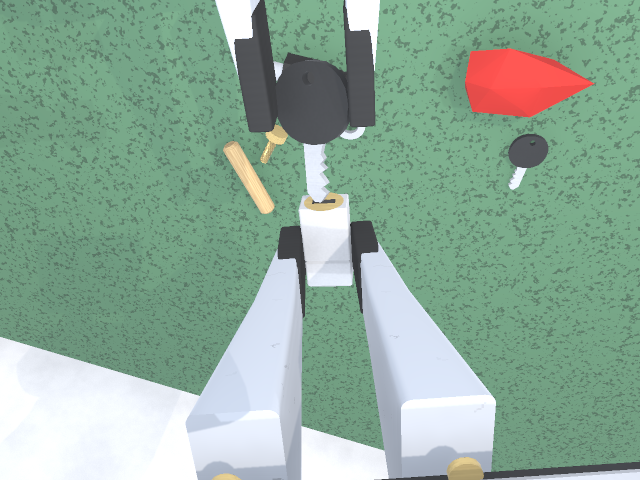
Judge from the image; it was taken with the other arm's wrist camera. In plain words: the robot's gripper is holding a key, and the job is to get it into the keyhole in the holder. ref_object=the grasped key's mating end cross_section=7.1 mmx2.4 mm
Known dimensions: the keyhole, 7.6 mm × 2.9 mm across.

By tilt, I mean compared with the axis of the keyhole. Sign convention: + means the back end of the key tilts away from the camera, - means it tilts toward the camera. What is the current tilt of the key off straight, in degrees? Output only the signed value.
+8.4
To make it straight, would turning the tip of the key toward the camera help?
No
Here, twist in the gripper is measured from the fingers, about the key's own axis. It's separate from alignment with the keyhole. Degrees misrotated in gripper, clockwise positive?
+21.0°
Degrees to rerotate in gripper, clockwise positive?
-21.0°
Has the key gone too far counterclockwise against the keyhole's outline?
No
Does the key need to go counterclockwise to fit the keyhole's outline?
Yes
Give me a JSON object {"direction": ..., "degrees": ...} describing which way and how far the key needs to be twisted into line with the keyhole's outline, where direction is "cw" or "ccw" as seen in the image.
{"direction": "ccw", "degrees": 20.0}
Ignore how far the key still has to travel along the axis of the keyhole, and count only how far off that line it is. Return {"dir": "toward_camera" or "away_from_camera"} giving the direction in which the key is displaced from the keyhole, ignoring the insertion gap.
{"dir": "toward_camera"}
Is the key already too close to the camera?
Yes
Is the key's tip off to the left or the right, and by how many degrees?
The left, 1.5°
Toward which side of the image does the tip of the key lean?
Left
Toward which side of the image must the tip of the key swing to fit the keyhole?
Right
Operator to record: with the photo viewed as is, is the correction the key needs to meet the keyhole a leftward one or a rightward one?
Rightward
